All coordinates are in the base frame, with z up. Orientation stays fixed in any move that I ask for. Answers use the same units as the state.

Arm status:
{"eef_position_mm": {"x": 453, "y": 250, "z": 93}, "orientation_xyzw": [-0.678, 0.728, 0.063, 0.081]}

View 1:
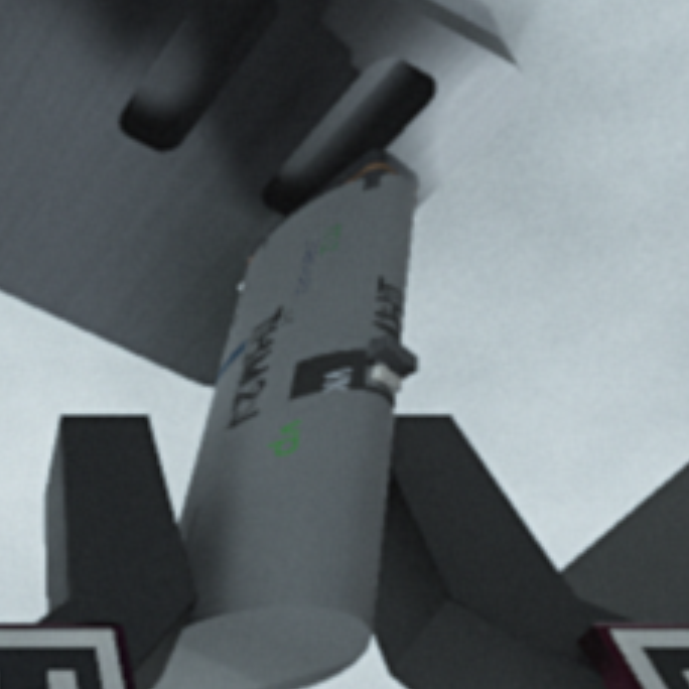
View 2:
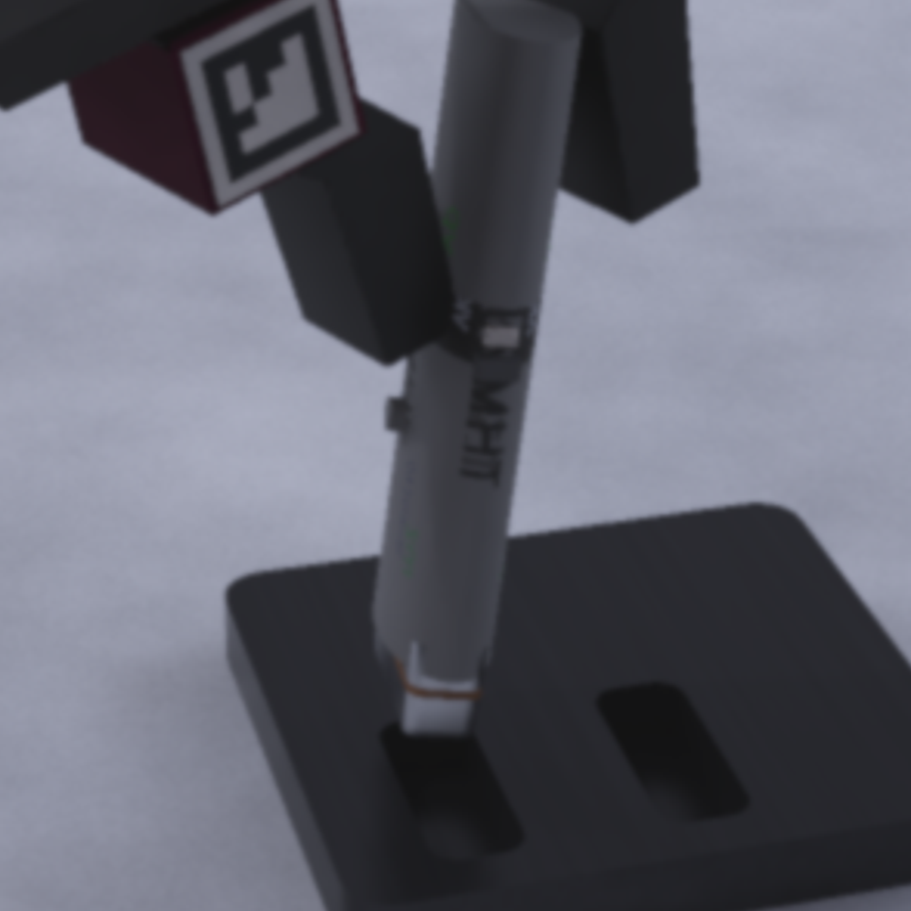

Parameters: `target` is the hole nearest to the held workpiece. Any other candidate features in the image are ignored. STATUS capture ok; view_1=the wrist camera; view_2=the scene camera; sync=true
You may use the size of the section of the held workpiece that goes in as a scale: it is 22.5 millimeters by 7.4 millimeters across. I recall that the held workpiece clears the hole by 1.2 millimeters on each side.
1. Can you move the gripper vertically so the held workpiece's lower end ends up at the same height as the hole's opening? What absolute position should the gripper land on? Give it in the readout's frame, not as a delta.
{"x": 453, "y": 250, "z": 85}
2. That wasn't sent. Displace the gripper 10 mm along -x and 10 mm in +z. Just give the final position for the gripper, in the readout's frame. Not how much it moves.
{"x": 443, "y": 250, "z": 103}
